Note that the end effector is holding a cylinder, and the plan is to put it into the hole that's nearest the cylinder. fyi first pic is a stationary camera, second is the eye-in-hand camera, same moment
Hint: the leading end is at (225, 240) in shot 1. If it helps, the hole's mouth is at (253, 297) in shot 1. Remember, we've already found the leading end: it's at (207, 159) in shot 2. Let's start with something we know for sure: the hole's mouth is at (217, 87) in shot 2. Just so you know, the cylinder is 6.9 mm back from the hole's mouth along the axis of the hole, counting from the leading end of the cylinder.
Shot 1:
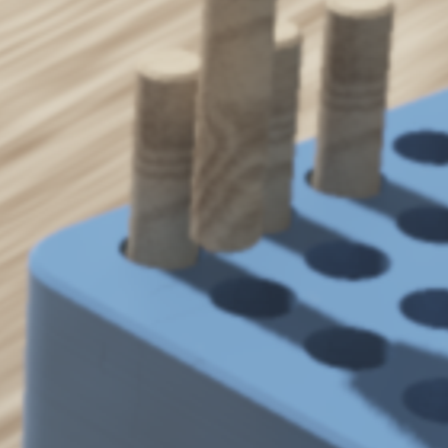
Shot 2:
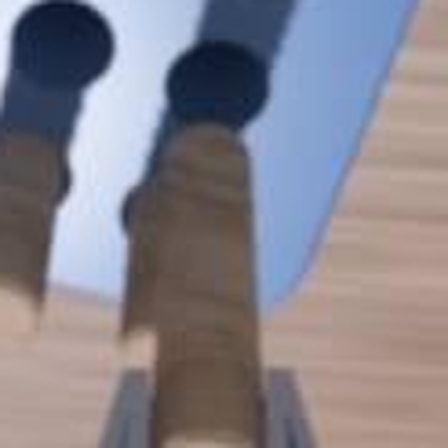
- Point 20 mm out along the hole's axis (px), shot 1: (262, 167)
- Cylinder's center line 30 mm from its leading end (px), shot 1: (237, 41)
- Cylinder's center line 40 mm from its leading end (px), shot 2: (207, 377)
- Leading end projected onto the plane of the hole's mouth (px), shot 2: (207, 129)
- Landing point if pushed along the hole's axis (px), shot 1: (222, 284)
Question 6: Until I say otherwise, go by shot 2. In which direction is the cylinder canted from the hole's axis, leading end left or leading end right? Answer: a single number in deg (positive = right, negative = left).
0
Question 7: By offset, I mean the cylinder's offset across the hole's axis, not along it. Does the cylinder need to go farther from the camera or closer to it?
Closer to the camera, by 5.5 mm.
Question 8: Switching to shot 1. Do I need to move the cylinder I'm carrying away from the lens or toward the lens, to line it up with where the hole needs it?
I need to move it toward the lens.
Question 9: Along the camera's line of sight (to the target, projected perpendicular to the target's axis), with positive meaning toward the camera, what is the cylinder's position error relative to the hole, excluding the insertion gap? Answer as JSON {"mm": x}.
{"mm": -3.5}
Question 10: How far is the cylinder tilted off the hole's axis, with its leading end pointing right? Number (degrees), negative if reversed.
0
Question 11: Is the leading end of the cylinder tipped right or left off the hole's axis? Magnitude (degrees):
0 deg
